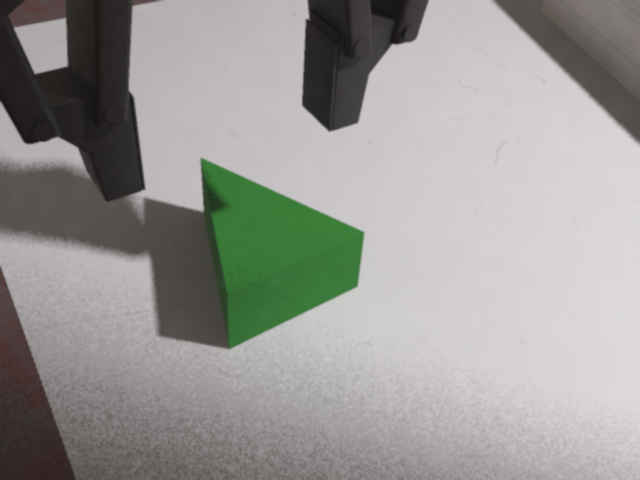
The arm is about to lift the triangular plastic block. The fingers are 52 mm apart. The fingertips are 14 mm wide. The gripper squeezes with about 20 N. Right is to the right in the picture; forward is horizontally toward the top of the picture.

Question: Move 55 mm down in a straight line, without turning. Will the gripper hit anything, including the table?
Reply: Yes
